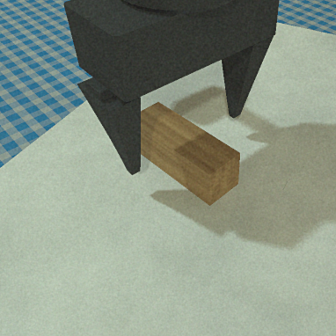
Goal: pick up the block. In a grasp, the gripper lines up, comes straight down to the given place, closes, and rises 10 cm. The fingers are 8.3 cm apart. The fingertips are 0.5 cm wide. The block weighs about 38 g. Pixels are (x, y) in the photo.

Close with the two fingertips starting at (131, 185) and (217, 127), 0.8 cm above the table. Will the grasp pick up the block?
Yes
